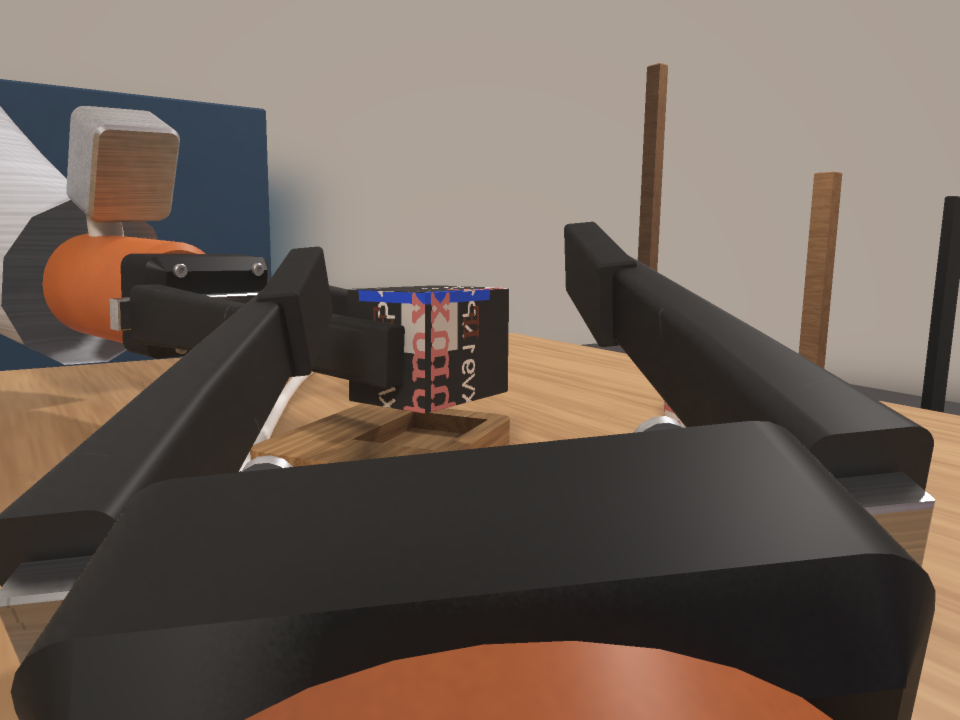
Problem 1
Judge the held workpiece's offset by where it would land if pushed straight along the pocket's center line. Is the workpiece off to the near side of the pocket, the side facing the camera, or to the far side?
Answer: near

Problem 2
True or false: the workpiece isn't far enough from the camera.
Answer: True

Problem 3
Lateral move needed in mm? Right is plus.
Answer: -2 mm

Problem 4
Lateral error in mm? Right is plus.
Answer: 2 mm

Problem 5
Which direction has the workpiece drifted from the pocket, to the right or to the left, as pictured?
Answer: It has drifted to the right.
